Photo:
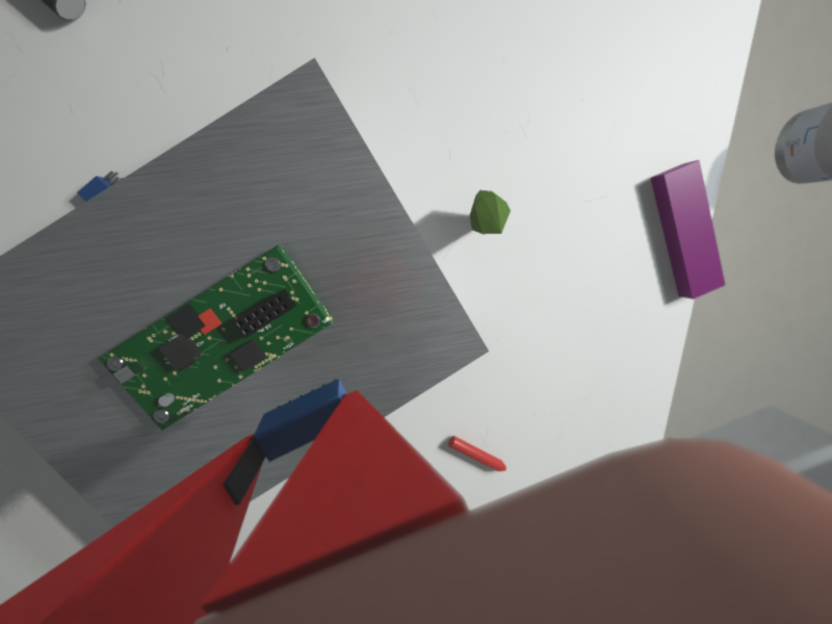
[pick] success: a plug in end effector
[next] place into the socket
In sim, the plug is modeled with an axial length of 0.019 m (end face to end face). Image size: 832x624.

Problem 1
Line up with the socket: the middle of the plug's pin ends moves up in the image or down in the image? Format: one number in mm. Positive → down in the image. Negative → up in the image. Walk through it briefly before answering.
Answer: Leading end at (310, 398), socket at (262, 315)
Gap along the axis ≈ 39.7 mm
Pushed straight in, it lands at (325, 356)
Its miss has a component of 43.4 px down in the image
Scale that way ≈ 2.5 px/mm
Offset = 43.4 / 2.5 = 17.4 mm
Answer: -17.4
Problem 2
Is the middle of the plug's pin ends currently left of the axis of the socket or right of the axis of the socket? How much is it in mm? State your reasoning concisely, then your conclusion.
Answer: Leading end at (310, 398), socket at (262, 315)
Gap along the axis ≈ 39.7 mm
Pushed straight in, it lands at (325, 356)
Its miss has a component of 60.7 px right
Scale that way ≈ 2.66 px/mm
Offset = 60.7 / 2.66 = 22.8 mm
Answer: right, 22.8 mm
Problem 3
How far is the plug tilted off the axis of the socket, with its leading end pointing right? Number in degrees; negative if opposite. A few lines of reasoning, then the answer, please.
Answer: Leading end at (310, 398)
10 mm back along its center line: (307, 413)
If it were straight, that would be at (304, 414)
The difference has a component of 2.6 px right
At about 3.85 px/mm, that's 2.6 / 3.85 = 0.7 mm
Its back end leans asin(0.7 / 10) = 4° that way, so its leading end points left
Answer: -4
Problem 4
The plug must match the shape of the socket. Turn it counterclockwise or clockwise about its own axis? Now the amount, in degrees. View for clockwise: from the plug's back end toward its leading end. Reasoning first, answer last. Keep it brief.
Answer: Across its leading end, its midline runs from (280, 412) to (339, 384)
Matched to the socket, that would run from (283, 416) to (337, 381)
So it's rolled about 9° clockwise
Answer: counterclockwise, 9 deg
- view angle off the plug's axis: 22 deg
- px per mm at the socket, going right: 2.7
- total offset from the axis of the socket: 28.7 mm
